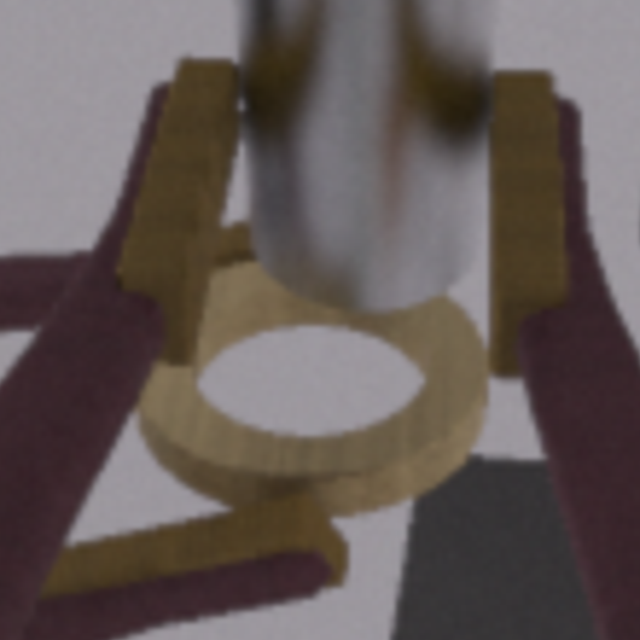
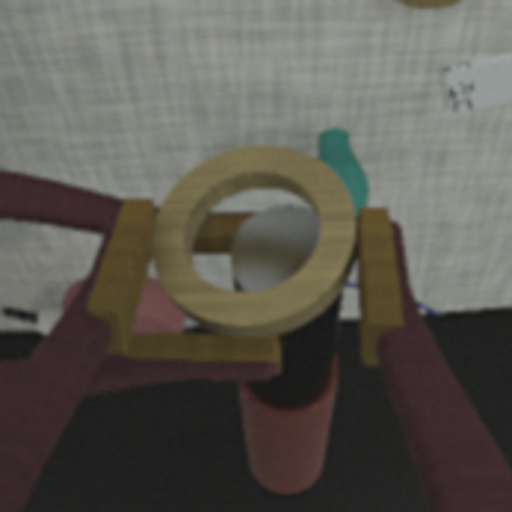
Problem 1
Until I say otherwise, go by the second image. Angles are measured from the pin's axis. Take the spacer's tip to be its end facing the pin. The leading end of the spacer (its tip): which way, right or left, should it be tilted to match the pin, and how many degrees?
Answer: Left, 9.4°
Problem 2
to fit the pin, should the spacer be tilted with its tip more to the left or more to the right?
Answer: left
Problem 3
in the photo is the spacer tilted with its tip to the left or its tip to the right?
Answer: right
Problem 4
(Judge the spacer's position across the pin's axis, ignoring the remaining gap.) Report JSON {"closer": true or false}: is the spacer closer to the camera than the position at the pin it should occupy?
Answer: {"closer": true}
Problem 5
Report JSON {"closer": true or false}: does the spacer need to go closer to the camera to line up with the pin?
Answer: {"closer": false}
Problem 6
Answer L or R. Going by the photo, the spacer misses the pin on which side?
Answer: L
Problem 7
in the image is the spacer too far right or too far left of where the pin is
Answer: too far left
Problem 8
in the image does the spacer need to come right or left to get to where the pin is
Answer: right
